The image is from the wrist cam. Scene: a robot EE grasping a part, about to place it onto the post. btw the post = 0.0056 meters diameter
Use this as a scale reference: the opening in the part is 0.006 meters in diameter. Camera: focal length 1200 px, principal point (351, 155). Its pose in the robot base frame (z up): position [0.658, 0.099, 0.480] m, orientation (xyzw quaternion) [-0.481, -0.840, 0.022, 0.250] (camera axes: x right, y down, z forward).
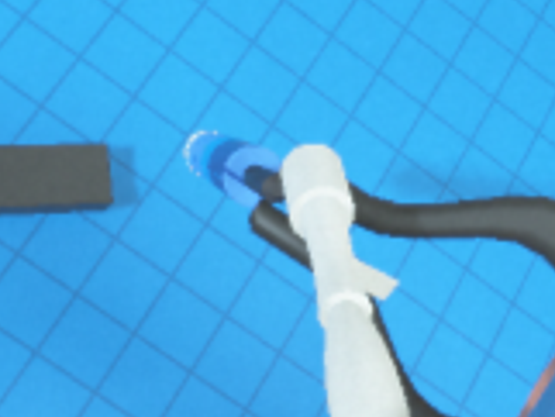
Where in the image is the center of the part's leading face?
(311, 169)

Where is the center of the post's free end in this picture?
(278, 189)

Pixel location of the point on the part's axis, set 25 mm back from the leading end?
(329, 247)

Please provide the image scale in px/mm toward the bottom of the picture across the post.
5.4

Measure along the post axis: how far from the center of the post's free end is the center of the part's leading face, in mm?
Can't tell exactly from nearly end-on: probably 0 to 12 mm. A side view would help.

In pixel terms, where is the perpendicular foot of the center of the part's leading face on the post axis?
(280, 190)

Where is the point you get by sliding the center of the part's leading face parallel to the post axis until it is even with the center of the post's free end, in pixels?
(308, 168)

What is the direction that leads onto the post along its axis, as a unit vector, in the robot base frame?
[-0.38, 0.00, -0.92]

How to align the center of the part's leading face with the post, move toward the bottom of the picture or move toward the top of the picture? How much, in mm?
3.7 mm down

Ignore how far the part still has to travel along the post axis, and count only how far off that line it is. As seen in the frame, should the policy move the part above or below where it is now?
Below

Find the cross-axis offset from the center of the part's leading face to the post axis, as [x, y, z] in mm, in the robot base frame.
[5.8, -2.8, -2.4]

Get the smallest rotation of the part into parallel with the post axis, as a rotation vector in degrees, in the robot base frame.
[12, -24, -5]

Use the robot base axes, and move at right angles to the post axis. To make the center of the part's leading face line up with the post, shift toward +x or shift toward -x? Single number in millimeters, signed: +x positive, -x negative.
5.8

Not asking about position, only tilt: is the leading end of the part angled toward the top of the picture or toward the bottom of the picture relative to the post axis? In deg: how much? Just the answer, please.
27° up

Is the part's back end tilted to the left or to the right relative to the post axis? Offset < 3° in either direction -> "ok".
ok

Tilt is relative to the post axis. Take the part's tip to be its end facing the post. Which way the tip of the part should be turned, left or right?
It should be turned to the left.

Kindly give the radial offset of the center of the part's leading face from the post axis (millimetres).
6.9
